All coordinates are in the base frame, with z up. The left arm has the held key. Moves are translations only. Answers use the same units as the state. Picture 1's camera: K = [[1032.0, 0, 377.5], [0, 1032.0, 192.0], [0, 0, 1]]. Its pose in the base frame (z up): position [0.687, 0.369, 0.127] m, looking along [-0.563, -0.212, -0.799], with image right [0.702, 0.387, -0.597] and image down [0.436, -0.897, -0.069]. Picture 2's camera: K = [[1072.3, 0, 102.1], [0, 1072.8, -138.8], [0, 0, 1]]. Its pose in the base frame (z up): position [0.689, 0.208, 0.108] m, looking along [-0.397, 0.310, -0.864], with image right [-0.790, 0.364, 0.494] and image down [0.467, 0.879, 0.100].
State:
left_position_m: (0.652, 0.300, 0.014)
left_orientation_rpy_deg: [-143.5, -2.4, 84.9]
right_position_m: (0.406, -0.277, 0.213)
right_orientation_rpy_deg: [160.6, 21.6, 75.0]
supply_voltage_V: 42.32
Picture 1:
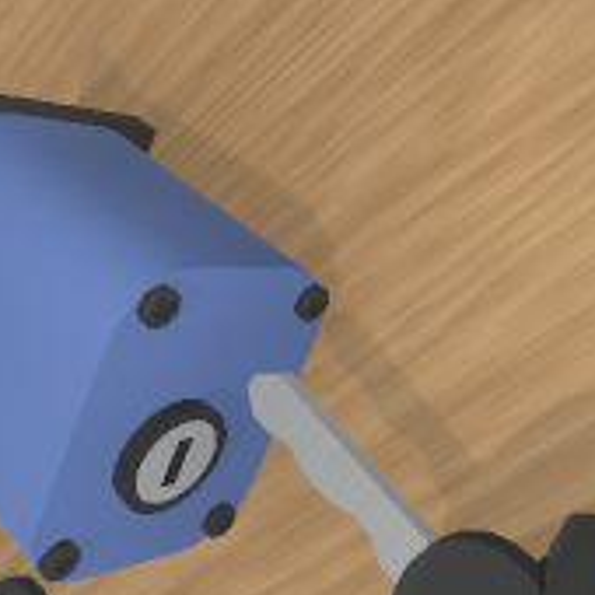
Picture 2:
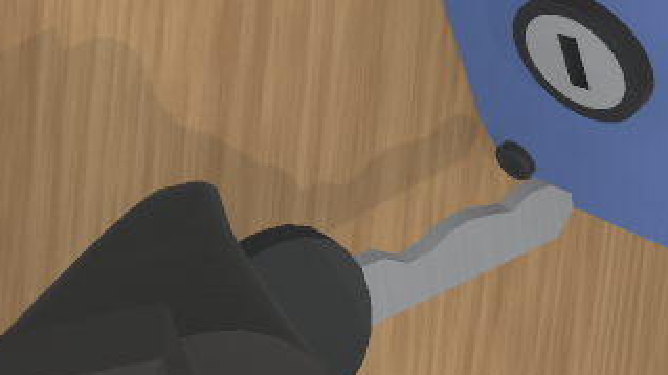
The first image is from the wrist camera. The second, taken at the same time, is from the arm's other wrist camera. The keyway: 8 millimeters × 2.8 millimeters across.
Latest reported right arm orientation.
[160.6, 21.6, 75.0]
